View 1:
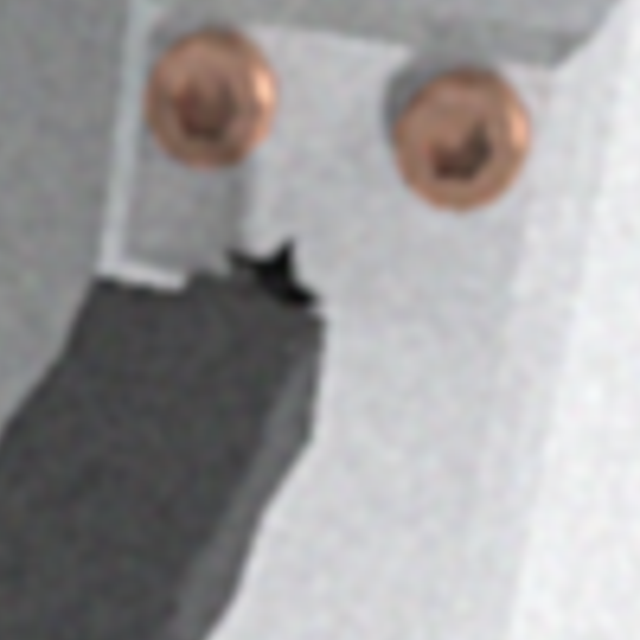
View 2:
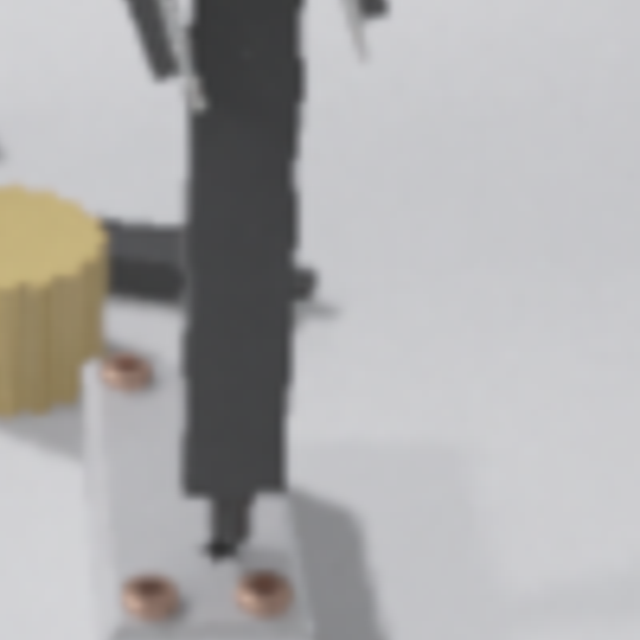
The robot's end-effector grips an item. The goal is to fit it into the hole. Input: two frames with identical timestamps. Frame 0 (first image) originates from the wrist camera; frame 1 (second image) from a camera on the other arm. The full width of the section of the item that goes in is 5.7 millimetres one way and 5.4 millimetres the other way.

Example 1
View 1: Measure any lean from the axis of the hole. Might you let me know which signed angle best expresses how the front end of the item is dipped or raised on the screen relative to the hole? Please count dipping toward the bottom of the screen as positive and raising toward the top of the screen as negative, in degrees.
-8°

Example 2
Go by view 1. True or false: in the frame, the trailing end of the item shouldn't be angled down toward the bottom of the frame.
True

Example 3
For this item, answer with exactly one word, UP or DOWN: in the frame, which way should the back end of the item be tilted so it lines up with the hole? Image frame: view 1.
UP

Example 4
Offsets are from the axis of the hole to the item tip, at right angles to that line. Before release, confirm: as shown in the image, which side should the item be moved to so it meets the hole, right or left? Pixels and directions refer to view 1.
Right

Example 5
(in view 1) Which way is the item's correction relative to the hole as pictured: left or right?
Right

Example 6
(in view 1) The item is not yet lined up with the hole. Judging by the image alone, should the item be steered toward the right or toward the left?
Toward the right
